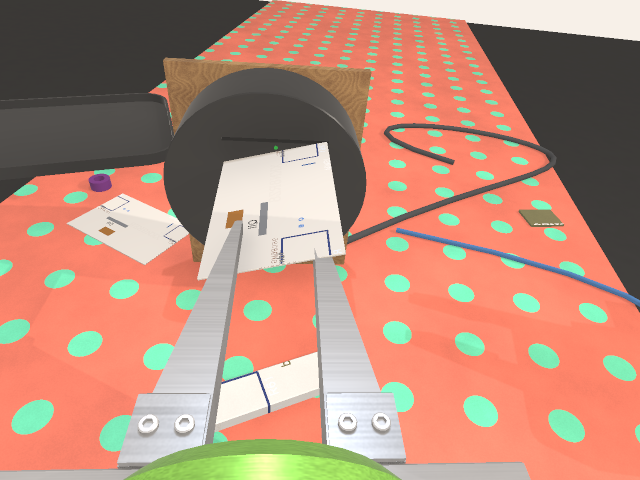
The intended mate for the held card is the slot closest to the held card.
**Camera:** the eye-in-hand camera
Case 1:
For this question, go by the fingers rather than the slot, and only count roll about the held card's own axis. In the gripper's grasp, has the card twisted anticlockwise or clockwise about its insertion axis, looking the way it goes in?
Anticlockwise
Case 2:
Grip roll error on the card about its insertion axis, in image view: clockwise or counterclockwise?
counterclockwise
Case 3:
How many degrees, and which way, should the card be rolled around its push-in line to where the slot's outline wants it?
14.2° clockwise.
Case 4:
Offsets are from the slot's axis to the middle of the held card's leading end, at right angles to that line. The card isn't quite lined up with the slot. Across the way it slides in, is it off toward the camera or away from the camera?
away
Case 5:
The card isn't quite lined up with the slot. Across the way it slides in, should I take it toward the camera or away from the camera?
toward
